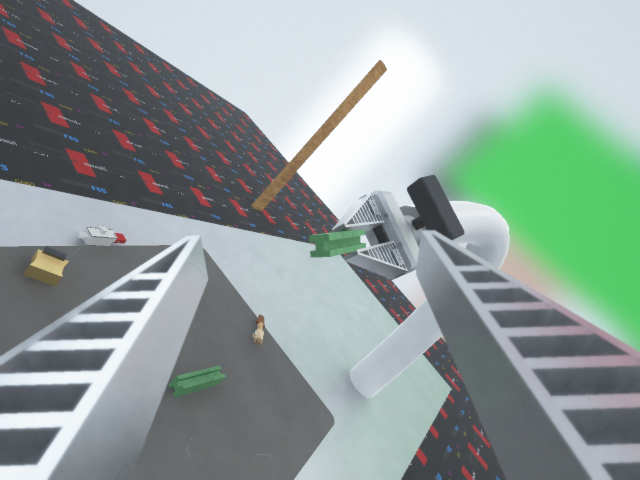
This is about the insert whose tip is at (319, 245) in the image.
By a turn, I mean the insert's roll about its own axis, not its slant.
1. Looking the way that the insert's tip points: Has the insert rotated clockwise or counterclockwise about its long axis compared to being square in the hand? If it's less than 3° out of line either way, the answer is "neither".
Counterclockwise

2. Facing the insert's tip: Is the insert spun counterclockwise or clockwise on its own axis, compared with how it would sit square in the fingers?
Clockwise

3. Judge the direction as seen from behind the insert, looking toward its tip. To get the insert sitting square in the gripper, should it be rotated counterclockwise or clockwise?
Clockwise

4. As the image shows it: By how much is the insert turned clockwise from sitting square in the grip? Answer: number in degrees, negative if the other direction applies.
23
